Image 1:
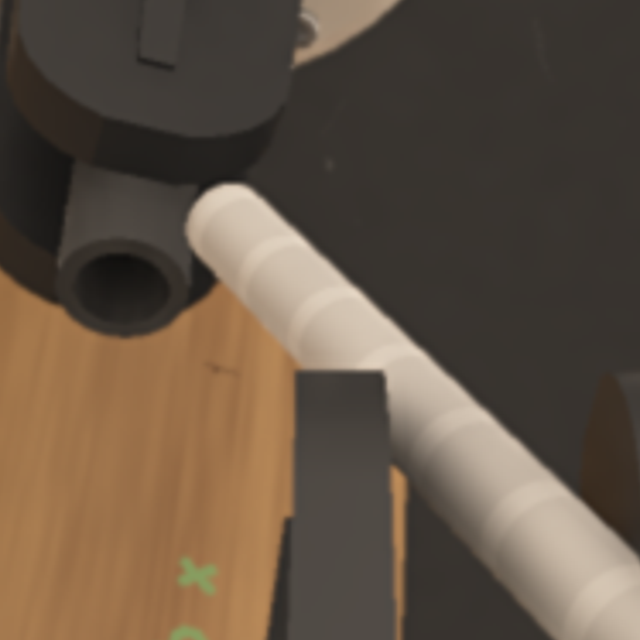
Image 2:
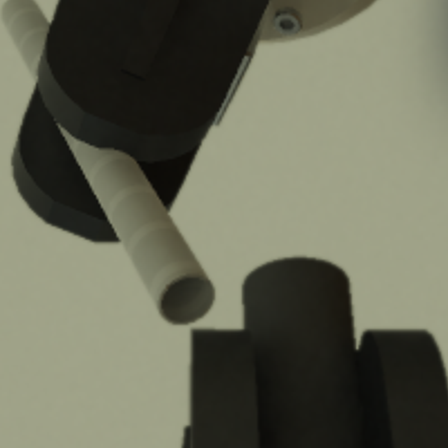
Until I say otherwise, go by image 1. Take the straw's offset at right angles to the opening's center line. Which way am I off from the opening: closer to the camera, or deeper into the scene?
Closer to the camera.

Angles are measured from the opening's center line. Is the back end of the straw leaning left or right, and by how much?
Right, 24°

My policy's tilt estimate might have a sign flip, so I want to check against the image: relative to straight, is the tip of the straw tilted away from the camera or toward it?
The tip is tilted away from the camera.

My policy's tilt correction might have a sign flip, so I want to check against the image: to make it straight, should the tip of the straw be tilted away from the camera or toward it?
The tip should be tilted toward the camera.

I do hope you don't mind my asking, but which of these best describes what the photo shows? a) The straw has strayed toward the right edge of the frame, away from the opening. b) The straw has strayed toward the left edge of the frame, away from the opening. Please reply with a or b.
a

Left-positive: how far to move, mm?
7.2 mm

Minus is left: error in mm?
7.2 mm
